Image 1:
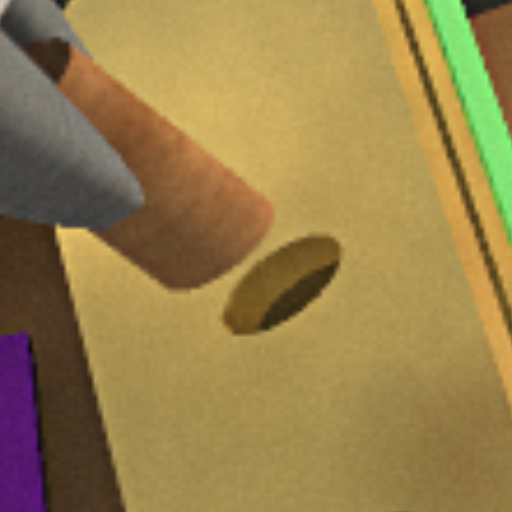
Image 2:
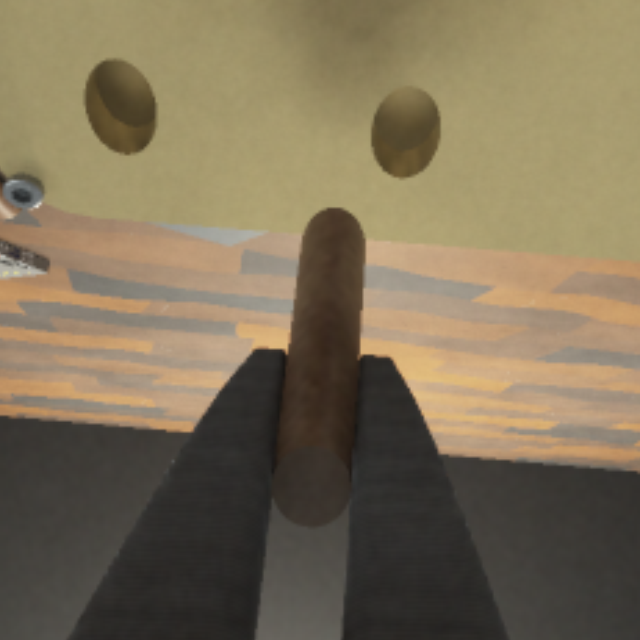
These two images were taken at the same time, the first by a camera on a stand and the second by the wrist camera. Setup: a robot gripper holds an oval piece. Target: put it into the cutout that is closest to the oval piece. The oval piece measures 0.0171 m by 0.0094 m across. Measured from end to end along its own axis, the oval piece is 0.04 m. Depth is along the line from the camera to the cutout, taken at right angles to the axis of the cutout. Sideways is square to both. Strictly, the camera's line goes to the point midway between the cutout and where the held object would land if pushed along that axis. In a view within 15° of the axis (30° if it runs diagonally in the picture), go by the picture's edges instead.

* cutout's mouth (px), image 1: (281, 285)
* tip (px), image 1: (217, 244)
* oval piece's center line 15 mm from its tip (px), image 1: (144, 188)
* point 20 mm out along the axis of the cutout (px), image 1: (189, 214)
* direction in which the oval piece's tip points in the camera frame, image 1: [0.52, 0.49, 0.70]
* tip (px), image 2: (333, 250)
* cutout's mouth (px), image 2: (405, 133)
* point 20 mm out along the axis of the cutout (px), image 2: (403, 219)
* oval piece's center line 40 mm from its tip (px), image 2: (311, 486)
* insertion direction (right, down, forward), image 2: [-0.01, -0.68, 0.73]
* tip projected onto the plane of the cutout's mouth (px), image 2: (342, 148)
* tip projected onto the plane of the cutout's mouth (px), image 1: (326, 326)
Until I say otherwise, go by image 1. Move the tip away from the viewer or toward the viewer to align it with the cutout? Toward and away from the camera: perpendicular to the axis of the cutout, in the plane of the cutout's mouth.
away
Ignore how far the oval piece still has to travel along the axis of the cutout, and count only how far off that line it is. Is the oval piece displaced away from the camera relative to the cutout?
No
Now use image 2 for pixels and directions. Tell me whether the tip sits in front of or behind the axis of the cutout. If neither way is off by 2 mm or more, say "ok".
behind
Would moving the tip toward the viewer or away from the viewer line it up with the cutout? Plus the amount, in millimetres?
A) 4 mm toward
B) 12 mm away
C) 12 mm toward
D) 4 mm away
A
